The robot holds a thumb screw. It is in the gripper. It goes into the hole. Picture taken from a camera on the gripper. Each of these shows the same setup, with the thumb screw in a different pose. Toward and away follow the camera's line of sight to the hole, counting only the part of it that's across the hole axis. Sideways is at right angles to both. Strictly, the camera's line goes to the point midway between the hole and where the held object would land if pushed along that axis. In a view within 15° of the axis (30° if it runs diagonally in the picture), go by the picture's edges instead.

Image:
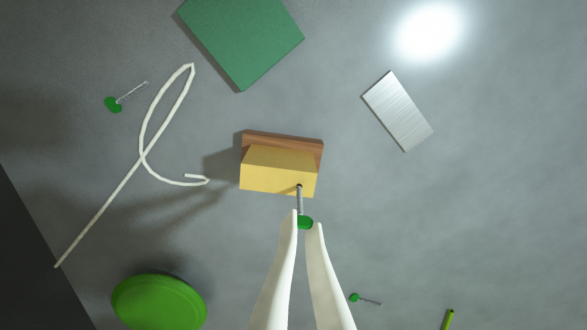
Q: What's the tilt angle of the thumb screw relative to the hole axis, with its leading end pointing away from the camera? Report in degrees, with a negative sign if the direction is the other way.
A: 0
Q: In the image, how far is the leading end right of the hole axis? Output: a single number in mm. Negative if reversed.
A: 0.0
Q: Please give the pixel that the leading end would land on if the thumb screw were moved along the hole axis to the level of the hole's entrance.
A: (298, 186)

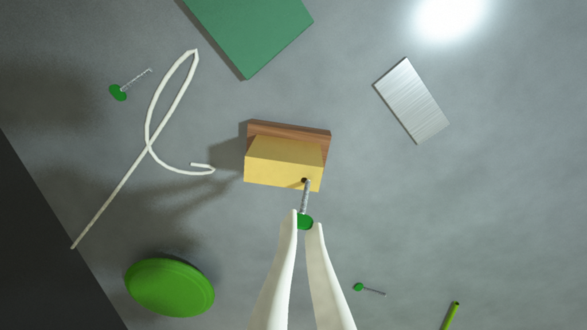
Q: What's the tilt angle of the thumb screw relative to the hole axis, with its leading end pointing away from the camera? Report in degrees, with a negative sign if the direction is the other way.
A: -4
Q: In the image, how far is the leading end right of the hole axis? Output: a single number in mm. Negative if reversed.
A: 2.9
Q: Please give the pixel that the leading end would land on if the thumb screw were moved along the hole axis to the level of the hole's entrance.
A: (308, 180)

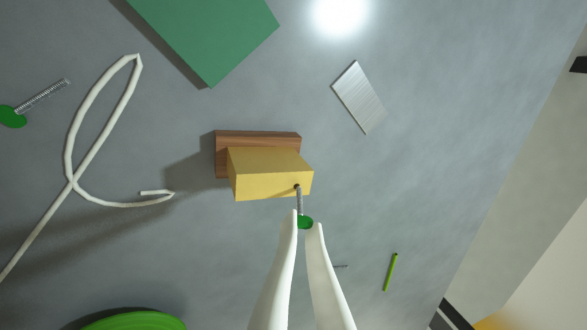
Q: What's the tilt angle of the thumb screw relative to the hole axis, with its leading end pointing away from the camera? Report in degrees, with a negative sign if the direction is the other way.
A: 16
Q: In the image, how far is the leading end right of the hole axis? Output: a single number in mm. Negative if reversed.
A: 0.7
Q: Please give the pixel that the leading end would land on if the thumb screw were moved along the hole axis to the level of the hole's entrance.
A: (298, 187)

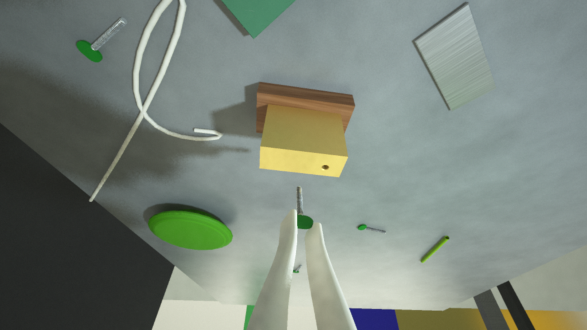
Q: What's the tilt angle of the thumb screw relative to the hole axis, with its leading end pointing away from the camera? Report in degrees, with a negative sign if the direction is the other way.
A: 25
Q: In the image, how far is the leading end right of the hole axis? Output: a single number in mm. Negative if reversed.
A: -18.5
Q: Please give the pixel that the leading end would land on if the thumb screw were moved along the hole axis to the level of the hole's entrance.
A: (299, 185)

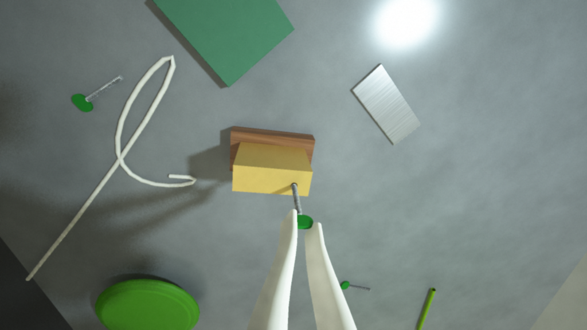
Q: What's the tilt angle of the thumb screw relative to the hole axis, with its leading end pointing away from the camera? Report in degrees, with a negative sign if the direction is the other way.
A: 0
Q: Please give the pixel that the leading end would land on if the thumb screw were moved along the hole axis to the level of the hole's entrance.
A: (293, 185)
